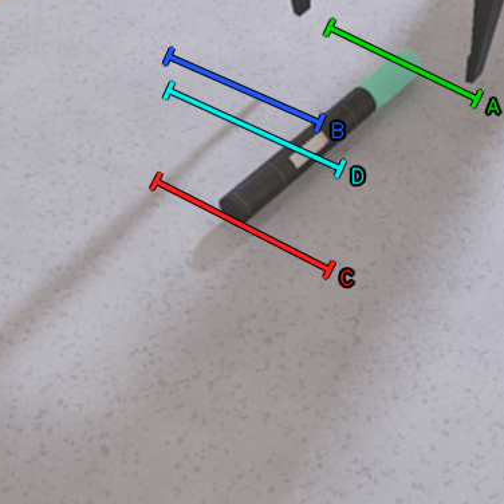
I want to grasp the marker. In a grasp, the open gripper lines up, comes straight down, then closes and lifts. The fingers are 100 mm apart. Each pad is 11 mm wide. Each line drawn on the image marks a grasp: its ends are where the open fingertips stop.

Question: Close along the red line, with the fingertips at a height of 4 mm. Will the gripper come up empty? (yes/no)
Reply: no
